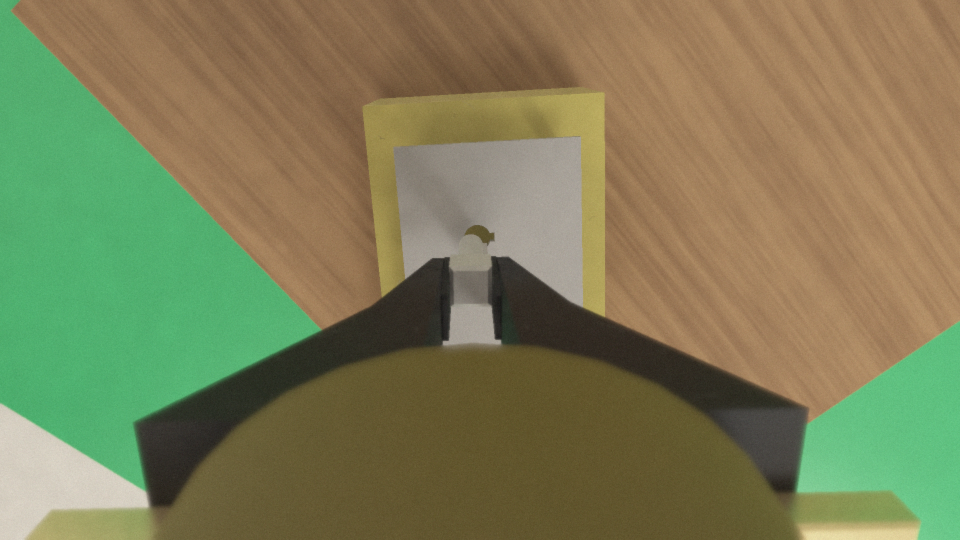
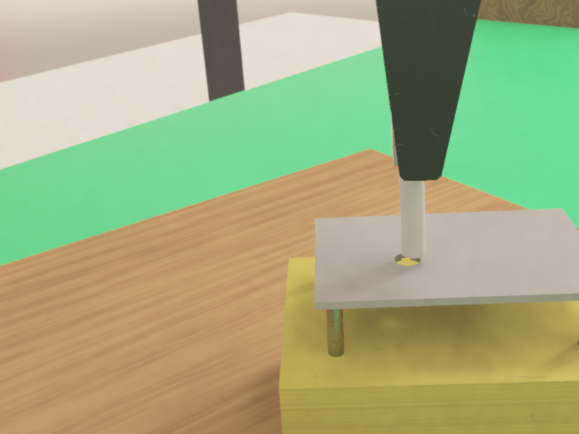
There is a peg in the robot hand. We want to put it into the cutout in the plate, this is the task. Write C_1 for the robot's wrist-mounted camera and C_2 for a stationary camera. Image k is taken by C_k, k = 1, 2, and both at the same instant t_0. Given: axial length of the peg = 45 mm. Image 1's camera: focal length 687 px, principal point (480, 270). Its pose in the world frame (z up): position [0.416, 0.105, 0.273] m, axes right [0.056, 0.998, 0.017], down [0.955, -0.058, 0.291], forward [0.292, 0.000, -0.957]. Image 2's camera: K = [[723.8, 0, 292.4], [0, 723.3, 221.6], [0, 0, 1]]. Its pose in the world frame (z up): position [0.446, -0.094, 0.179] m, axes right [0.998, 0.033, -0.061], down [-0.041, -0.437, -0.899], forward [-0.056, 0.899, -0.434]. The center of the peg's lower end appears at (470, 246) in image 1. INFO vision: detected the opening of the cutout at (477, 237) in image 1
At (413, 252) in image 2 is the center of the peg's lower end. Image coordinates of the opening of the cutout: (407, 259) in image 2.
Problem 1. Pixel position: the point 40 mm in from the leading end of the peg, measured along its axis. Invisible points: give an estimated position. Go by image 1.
(470, 282)
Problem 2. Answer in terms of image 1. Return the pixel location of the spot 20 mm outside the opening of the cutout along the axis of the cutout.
(478, 255)
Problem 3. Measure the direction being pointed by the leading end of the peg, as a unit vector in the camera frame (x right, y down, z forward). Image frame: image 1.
[-0.01, -0.26, 0.97]
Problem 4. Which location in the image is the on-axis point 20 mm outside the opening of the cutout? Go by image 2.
(408, 200)
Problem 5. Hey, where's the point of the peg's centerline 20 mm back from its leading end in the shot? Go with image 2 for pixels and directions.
(411, 193)
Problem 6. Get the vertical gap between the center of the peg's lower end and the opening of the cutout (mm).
3.4 mm
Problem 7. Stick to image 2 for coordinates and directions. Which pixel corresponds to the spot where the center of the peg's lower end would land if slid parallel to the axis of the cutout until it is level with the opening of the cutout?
(413, 262)
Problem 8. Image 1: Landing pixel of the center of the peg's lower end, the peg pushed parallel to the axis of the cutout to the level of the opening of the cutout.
(470, 243)
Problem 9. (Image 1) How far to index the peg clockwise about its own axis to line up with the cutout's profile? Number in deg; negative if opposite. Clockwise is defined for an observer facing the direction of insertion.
-2.4
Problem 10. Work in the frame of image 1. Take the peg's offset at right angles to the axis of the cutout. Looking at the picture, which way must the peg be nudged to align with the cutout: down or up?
Up
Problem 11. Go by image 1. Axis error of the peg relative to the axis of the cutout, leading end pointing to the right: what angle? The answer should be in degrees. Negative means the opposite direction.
0.3
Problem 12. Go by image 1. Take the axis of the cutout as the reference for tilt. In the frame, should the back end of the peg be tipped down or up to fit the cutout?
down
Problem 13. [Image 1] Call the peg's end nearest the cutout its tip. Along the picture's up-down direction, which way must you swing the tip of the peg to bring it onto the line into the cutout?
Upward
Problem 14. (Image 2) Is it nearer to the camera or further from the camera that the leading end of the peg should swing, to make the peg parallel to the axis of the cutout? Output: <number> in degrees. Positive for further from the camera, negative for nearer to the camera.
-0.4
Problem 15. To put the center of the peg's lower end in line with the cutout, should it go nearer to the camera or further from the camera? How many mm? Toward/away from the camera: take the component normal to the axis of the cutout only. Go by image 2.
further, 1.9 mm
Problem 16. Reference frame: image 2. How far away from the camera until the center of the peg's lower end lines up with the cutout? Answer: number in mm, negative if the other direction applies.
1.9
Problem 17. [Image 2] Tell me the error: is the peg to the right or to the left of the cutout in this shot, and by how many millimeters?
To the right, 1.8 millimeters
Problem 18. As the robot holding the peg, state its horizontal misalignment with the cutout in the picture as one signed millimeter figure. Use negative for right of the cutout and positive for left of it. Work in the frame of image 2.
-1.8 mm
